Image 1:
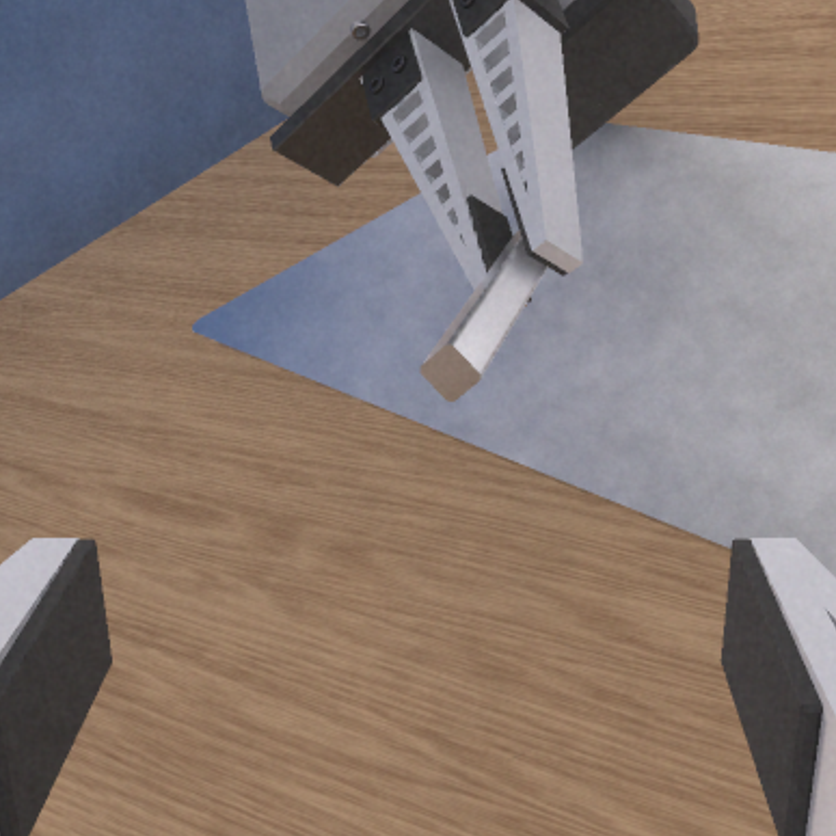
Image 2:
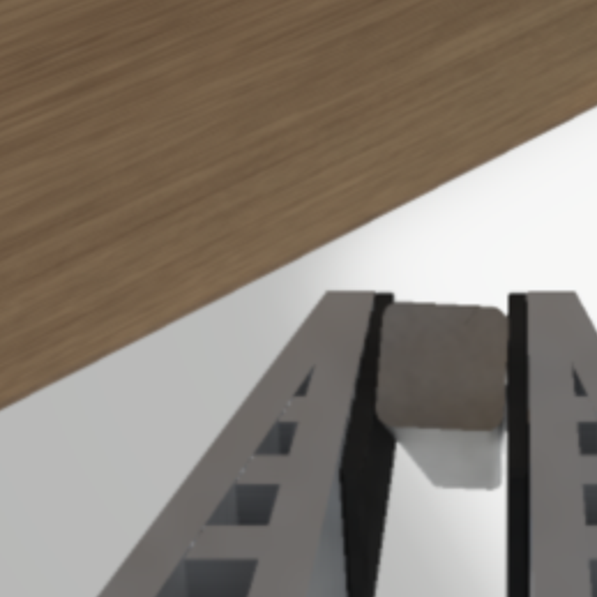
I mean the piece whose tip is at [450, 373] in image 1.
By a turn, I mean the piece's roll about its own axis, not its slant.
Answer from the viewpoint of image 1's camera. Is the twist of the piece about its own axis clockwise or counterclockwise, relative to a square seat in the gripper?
counterclockwise
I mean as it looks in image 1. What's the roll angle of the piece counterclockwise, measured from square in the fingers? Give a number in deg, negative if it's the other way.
3
